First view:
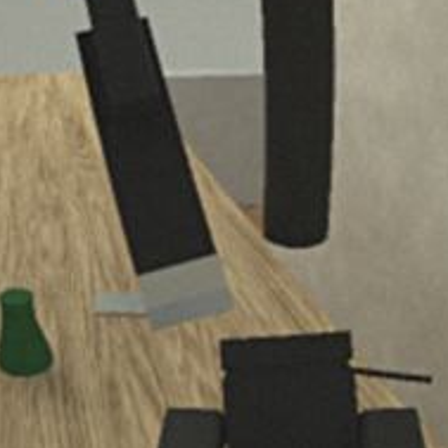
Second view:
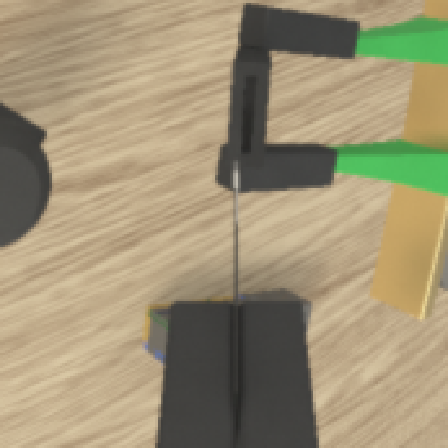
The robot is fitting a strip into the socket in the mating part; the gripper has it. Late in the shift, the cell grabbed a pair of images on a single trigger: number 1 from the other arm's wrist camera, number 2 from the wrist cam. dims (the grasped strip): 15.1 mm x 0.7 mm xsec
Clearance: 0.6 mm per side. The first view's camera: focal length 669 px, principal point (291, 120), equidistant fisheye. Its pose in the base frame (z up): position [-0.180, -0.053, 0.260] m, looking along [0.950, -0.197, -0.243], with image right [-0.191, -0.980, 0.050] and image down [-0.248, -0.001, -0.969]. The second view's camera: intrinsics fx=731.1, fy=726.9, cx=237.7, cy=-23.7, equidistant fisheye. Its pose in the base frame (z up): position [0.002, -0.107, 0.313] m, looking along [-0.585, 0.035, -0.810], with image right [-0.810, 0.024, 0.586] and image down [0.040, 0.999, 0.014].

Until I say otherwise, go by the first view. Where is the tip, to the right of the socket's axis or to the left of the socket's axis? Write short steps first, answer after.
Tip at (193, 319), socket at (283, 337)
Gap along the axis ≈ 4.0 mm
Pushed straight in, it lands at (195, 342)
Its miss has a component of 89.2 px to the left
Scale that way ≈ 5.84 px/mm
Offset = 89.2 / 5.84 = 15.3 mm
=> Left

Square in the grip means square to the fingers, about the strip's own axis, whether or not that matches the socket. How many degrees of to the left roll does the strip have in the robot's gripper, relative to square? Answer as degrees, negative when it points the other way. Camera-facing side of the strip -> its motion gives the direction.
-1

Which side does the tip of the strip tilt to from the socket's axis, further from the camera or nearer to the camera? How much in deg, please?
Further, 4°

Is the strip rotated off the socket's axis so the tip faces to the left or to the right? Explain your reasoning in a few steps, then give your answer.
Tip at (193, 319)
30 mm back along its center line: (146, 161)
If it were straight, that would be at (188, 158)
The difference has a component of 40.3 px to the left
At about 5.37 px/mm, that's 40.3 / 5.37 = 7.5 mm
Its tail end leans asin(7.5 / 30) = 14° that way, so its tip points to the right
=> Right
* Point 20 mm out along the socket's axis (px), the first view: (275, 225)
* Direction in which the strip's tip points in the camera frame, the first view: [0.32, 0.90, -0.30]
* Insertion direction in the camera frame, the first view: [0.08, 0.91, -0.40]
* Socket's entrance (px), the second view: (248, 115)
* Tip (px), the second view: (236, 192)
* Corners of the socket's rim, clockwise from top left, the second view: (246, 76), (256, 76), (250, 154), (240, 153)
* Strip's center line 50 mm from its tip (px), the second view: (237, 377)
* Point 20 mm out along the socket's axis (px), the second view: (245, 141)
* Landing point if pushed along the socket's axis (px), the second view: (237, 186)
